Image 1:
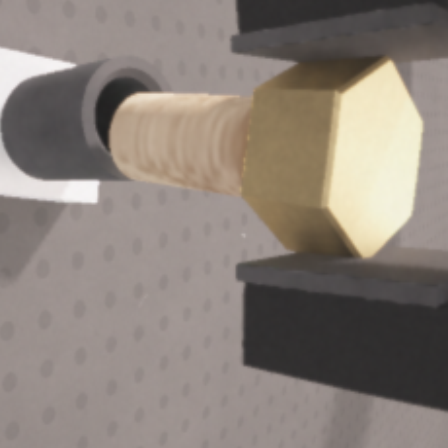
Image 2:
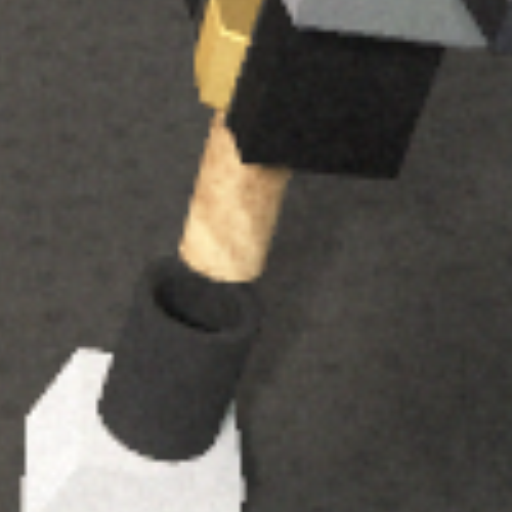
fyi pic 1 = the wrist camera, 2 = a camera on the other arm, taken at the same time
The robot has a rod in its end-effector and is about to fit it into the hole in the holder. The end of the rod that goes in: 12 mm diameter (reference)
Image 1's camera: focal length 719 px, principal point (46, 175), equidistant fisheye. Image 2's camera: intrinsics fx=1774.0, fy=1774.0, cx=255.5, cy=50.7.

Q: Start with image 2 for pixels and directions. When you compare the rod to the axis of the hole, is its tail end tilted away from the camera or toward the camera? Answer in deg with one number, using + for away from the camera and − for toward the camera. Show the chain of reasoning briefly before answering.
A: Tip at (222, 257)
10 mm back along its center line: (238, 196)
If it were straight, that would be at (241, 201)
The difference has a component of 3.7 px away from the camera
At about 4.04 px/mm, that's 3.7 / 4.04 = 0.9 mm
Its tail end leans asin(0.9 / 10) = 5° that way, so its tip points toward the camera
Answer: 5

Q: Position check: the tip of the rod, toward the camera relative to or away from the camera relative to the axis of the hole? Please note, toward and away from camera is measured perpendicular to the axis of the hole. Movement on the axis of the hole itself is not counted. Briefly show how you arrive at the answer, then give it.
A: Image 2: tip at (222, 257), hole at (200, 296)
Image 1: tip at (143, 136), hole at (133, 117)
Let g be the gap along the axis, d the offset away from image 2's camera, and s the offset to the right in image 2
s ≈ 1.0 mm
In image 2 it looks 6.2 mm out along the axis: 0.8 g + 0.6 d = 6.2
In image 1 it looks 2.8 mm across the axis (down is positive): 0.87 d - 0.49 s = 2.8
Solving: g = 4.9 mm, d = 3.8 mm
Answer: away

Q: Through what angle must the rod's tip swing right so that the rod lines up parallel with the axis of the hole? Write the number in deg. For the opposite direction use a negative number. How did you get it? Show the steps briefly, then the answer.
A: Tip at (222, 257)
10 mm back along its center line: (238, 196)
If it were straight, that would be at (241, 201)
The difference has a component of 4.8 px left
At about 7.25 px/mm, that's 4.8 / 7.25 = 0.7 mm
Its tail end leans asin(0.7 / 10) = 4° that way, so its tip points right
Answer: -4
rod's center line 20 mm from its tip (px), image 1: (256, 147)
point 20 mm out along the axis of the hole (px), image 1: (235, 106)
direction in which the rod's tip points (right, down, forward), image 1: [-0.57, -0.10, 0.82]
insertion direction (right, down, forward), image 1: [-0.55, 0.01, 0.84]
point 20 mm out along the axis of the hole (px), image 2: (240, 183)
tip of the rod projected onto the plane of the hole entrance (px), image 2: (212, 283)
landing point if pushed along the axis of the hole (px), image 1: (120, 138)

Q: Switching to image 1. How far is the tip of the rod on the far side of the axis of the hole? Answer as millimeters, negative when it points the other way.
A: -2.6
